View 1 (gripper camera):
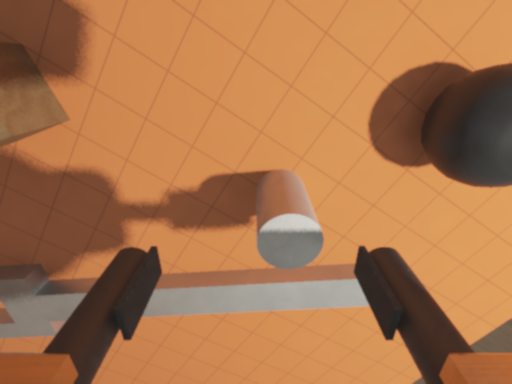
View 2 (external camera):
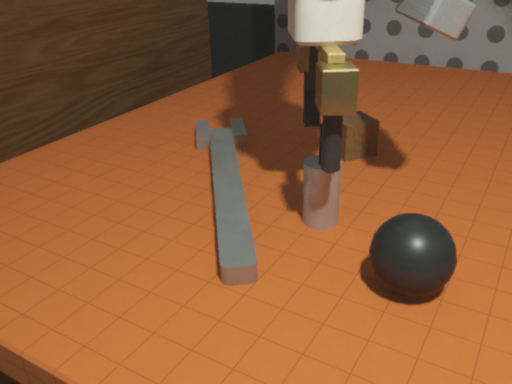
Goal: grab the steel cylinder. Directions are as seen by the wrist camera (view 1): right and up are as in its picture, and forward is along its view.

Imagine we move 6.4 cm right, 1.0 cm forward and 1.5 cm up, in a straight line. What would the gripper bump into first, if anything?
The steel cylinder
